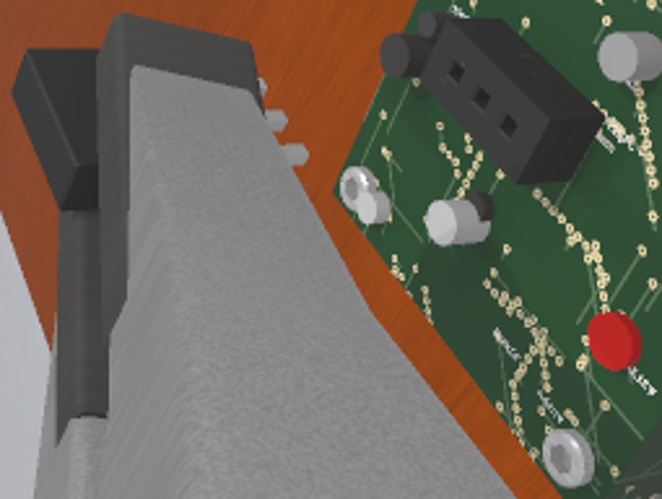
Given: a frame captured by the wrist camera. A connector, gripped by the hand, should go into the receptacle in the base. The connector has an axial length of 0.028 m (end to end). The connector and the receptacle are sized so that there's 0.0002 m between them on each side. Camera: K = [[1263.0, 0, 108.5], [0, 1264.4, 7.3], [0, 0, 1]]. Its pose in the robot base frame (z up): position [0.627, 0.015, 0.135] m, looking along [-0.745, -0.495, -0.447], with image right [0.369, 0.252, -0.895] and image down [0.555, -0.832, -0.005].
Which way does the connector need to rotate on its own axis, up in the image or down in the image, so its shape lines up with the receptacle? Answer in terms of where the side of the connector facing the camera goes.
up
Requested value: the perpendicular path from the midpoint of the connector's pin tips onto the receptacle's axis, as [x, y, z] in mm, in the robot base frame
[0.0, 2.0, 0.0]
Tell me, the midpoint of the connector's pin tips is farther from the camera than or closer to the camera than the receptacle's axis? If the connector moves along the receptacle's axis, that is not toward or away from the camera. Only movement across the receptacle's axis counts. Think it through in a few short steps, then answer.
Leading end at [282, 120], receptacle at [480, 98]
Gap along the axis ≈ 26.6 mm
Pushed straight in, it lands at [473, 112]
Its miss has a component of 7.9 px farther from the camera
Scale that way ≈ 6.09 px/mm
Offset = 7.9 / 6.09 = 1.3 mm
Answer: farther
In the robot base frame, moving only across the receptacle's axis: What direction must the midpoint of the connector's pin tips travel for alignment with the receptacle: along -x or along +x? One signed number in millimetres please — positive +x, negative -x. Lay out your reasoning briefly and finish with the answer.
Move down in the image ≈ -1.5 mm, along [0.63, -0.77, 0.00]
Move farther from the camera ≈ -1.3 mm, along [-0.77, -0.63, 0.00]
x: -1.5 × 0.63 + -1.3 × -0.77 = 0.1 mm
Answer: 0.1
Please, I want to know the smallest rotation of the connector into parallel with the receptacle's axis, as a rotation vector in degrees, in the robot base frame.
[1, 0, 0]
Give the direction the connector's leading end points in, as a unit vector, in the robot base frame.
[0.01, -0.01, -1.00]
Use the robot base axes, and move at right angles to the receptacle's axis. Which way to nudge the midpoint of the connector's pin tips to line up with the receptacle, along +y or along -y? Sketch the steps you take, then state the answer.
Move down in the image ≈ -1.5 mm, along [0.63, -0.77, 0.00]
Move farther from the camera ≈ -1.3 mm, along [-0.77, -0.63, 0.00]
y: -1.5 × -0.77 + -1.3 × -0.63 = 2.0 mm
Answer: +y
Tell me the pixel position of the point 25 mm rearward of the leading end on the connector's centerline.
[69, 126]
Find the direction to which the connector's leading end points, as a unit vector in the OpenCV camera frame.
[0.89, 0.02, 0.45]
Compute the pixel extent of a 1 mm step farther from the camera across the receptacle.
6.1
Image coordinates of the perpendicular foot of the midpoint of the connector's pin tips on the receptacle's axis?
[288, 105]
